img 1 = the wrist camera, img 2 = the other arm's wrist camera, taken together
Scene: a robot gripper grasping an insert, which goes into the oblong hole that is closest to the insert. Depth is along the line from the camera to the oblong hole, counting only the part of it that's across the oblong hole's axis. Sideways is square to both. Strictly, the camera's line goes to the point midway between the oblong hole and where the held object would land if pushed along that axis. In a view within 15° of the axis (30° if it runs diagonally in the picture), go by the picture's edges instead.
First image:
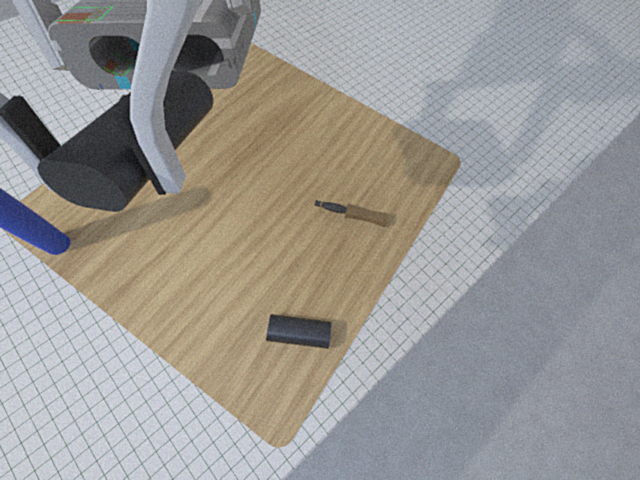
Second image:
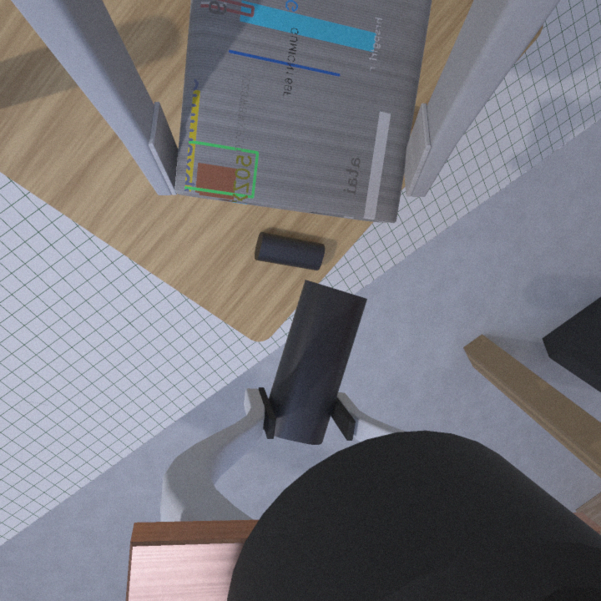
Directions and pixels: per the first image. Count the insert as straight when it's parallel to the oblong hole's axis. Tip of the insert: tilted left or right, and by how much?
Right by 11°
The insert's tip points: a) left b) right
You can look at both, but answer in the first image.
b
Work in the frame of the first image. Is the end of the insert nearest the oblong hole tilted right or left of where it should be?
right
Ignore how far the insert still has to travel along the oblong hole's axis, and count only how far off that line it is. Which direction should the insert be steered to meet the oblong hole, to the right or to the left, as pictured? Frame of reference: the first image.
It should be steered to the left.
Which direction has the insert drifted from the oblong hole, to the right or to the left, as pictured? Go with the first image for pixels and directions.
It has drifted to the right.
